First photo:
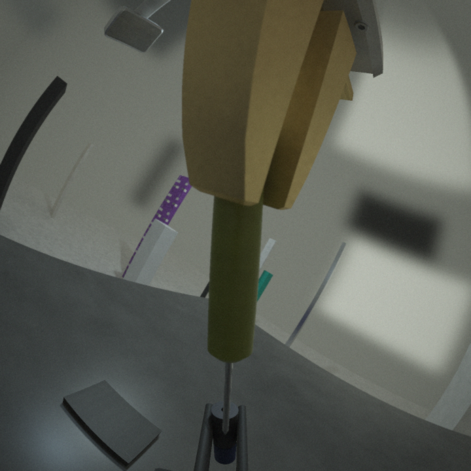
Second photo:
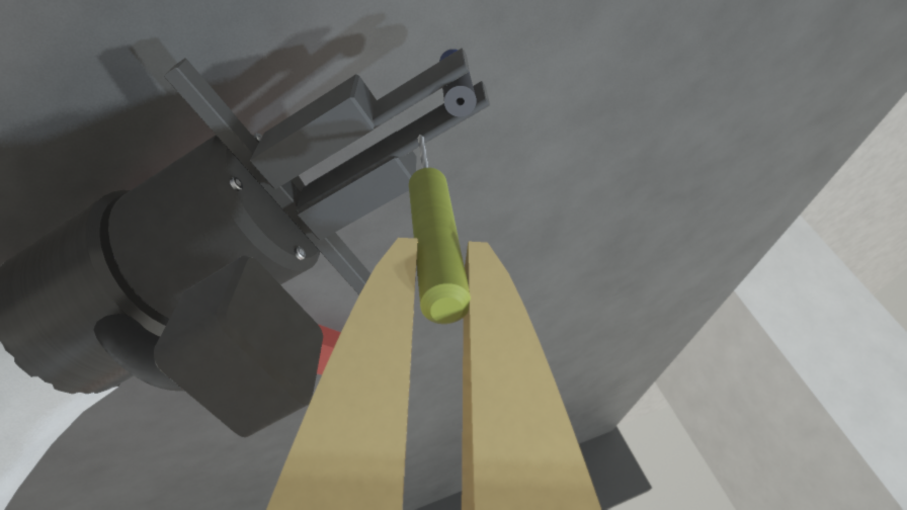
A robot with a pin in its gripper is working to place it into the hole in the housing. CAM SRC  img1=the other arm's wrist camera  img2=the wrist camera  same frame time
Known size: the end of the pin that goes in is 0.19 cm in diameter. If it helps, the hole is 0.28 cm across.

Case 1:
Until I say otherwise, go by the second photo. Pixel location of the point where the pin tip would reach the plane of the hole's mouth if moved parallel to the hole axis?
[419, 129]

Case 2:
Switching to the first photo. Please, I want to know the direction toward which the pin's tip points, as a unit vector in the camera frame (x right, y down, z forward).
[-0.06, 1.00, -0.02]

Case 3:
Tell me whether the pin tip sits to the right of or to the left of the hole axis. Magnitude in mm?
0.1 mm right

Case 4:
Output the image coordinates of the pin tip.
[225, 434]

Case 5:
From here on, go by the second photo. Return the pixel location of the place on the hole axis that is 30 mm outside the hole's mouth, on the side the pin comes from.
[467, 137]

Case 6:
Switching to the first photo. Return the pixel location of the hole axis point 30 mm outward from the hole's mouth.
[225, 350]

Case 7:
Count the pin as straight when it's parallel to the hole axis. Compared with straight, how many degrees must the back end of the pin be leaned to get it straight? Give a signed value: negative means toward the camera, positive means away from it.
-2°

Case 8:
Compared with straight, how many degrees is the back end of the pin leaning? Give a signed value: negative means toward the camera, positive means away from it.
+2°

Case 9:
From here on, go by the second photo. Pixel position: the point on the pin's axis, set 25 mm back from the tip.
[425, 168]

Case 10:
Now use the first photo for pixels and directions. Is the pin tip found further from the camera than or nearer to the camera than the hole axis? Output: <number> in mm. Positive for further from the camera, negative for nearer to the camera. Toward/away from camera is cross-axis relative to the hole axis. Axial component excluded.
-16.3

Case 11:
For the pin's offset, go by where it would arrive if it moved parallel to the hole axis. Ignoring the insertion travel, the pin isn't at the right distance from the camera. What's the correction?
Move it farther from the camera.

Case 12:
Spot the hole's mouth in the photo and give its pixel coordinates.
[224, 409]

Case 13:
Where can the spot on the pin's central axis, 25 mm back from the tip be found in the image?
[228, 381]

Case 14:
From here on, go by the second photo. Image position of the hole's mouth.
[460, 101]

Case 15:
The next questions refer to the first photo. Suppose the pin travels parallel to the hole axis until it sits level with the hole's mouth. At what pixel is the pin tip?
[225, 441]

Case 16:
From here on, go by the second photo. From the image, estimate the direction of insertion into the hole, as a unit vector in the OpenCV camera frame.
[-0.06, -0.55, 0.84]

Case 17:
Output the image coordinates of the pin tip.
[420, 134]
